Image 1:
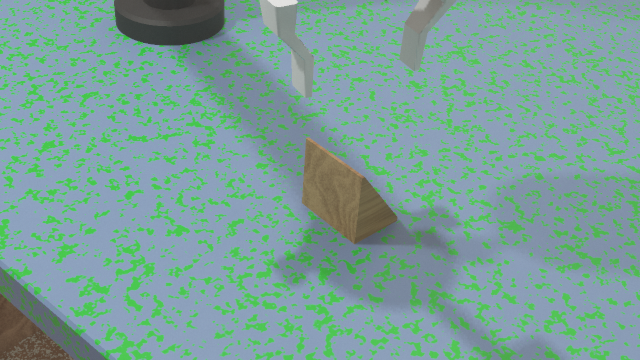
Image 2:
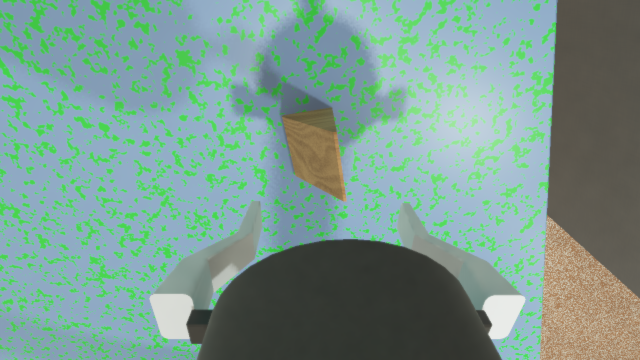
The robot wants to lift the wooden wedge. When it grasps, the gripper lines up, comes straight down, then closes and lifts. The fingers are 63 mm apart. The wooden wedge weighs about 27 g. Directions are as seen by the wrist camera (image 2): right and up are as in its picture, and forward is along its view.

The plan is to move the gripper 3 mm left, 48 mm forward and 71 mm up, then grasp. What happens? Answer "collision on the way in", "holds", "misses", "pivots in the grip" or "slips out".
misses

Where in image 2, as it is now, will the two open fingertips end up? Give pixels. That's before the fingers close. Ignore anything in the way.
[271, 89] and [374, 91]

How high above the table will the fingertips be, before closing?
23 mm
